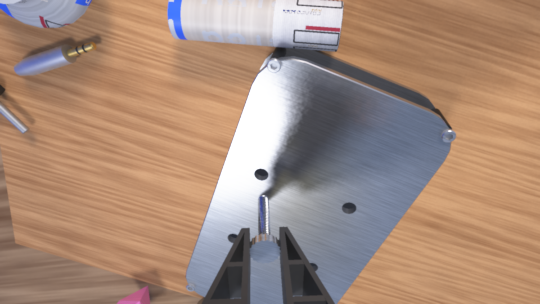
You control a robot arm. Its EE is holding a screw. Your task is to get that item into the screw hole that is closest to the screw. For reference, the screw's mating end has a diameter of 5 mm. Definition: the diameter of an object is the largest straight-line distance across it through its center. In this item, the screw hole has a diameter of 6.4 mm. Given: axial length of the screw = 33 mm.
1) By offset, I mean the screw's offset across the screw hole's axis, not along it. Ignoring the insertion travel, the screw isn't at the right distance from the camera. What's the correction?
Bring it closer to the camera.
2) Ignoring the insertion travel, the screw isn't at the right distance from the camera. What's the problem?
It's too far from the camera.
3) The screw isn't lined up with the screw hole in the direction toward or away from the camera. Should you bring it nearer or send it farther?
Nearer
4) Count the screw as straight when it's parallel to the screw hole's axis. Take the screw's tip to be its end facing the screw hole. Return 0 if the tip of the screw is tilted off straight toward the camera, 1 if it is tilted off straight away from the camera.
1
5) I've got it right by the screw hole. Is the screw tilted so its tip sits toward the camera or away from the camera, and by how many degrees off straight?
Tip away from the camera, 3°
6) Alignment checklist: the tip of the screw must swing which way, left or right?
right
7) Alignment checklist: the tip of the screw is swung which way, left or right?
left
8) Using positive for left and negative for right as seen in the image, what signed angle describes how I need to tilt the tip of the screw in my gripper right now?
-10°
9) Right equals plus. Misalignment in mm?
3.8 mm
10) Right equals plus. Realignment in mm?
-3.8 mm
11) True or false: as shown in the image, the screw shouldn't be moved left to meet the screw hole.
False
